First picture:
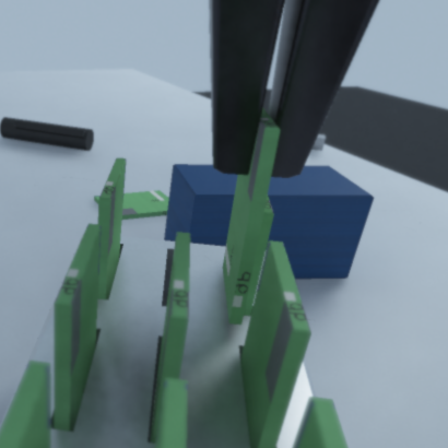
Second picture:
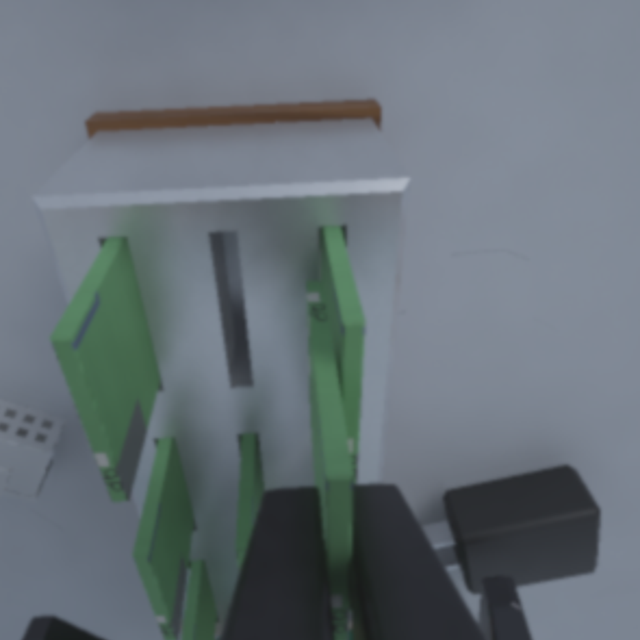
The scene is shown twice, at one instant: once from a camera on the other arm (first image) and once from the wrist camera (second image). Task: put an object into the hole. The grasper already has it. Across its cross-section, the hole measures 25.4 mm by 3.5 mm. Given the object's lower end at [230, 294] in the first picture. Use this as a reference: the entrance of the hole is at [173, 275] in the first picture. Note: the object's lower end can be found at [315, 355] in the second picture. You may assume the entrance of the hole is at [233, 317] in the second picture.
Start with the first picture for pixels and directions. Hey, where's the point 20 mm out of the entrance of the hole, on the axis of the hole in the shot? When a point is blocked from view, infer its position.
[186, 178]

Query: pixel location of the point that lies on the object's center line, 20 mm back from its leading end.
[249, 189]

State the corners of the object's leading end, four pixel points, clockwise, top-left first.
[222, 268], [232, 269], [241, 325], [229, 324]

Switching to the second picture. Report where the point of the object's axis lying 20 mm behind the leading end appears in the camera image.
[327, 465]

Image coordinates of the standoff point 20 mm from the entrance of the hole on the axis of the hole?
[222, 429]

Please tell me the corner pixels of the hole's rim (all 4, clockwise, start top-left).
[208, 231], [237, 230], [254, 386], [230, 388]

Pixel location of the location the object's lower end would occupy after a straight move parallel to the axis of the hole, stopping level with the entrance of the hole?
[315, 351]

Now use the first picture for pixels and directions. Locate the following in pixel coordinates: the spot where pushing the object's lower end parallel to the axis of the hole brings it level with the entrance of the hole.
[230, 297]

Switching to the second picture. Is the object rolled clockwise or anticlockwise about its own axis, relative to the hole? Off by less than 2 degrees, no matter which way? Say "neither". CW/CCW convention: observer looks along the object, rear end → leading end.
neither

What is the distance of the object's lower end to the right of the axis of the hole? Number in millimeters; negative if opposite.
+11.2

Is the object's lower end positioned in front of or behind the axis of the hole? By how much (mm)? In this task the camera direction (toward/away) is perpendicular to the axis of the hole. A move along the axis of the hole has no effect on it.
6.3 mm behind

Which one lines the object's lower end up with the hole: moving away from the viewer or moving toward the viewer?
Toward

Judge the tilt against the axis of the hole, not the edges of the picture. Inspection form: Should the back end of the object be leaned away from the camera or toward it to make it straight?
The back end should be leaned 3° away from the camera.

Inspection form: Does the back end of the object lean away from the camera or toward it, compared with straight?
The back end leans 3° toward the camera.

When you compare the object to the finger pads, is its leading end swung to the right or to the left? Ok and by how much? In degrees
0 degrees

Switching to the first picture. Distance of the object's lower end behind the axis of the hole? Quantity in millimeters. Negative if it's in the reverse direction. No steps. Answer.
-5.8

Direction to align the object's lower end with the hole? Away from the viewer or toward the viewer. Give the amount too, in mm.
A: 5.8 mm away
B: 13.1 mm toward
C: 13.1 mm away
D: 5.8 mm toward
A
